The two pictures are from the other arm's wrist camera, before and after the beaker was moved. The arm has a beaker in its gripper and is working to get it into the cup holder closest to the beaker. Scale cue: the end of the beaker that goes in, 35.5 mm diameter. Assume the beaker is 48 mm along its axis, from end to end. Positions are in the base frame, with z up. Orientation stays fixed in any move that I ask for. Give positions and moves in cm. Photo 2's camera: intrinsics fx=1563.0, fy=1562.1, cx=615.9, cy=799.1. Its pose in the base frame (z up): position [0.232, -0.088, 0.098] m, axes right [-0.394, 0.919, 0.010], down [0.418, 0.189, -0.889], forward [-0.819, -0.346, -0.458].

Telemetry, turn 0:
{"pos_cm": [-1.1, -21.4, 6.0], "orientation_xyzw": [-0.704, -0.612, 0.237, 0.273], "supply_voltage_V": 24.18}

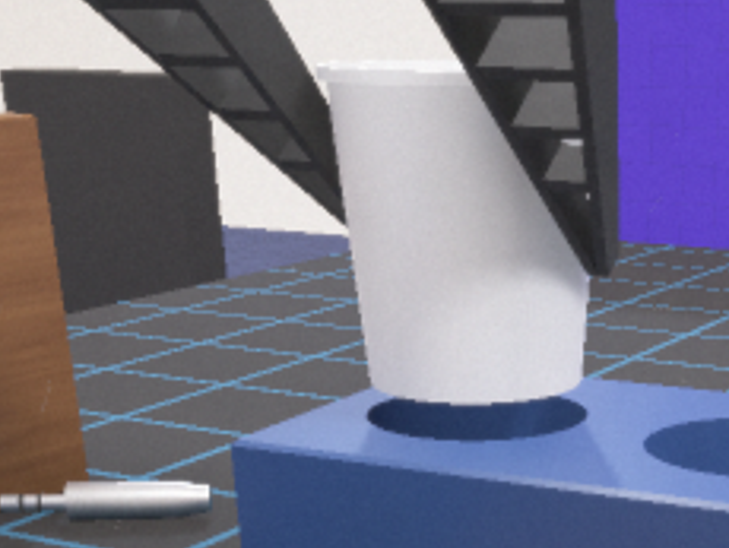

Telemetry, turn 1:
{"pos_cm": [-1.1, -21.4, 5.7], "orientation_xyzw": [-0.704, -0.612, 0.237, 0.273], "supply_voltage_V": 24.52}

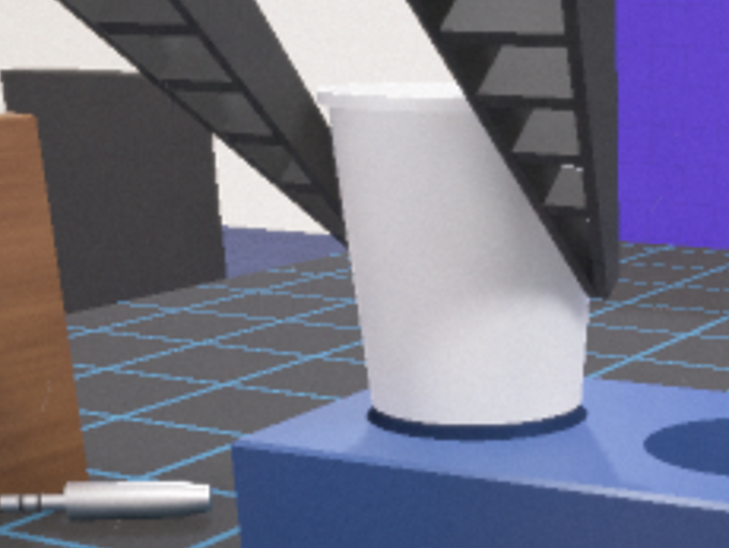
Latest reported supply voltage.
24.52 V

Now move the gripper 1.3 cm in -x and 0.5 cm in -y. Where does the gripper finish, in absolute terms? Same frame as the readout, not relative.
[-2.4, -21.9, 5.7]
